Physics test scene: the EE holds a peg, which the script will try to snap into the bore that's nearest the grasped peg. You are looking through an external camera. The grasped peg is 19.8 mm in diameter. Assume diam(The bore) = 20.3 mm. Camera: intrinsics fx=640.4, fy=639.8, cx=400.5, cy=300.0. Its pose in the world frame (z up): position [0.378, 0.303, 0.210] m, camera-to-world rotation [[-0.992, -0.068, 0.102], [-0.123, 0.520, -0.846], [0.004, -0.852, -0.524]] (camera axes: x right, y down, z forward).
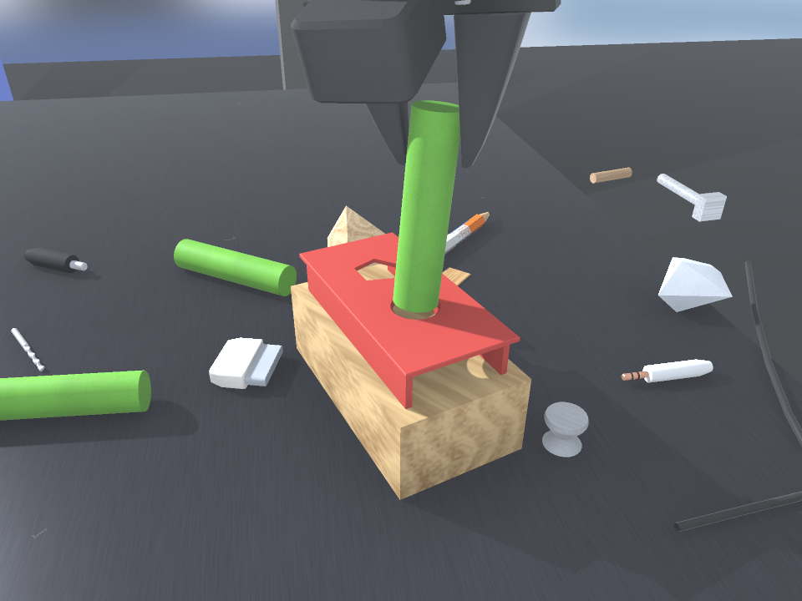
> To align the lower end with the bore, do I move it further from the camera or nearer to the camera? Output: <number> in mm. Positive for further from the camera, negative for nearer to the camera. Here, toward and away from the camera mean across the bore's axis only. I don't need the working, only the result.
0.1
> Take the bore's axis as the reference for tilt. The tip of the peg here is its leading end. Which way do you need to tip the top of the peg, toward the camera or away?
toward
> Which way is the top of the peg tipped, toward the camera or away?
away
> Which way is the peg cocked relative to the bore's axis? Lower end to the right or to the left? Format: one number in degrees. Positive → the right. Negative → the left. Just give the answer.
-5
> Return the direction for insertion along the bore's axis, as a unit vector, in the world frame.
[0.00, 0.00, -1.00]
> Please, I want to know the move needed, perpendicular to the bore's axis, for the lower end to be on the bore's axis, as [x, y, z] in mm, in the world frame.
[0.0, -0.1, 0.0]
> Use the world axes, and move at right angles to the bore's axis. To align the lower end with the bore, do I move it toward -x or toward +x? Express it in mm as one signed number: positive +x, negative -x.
0.0
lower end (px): (415, 301)
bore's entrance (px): (415, 305)
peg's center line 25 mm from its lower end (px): (421, 249)
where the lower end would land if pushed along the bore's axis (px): (415, 305)
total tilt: 6°
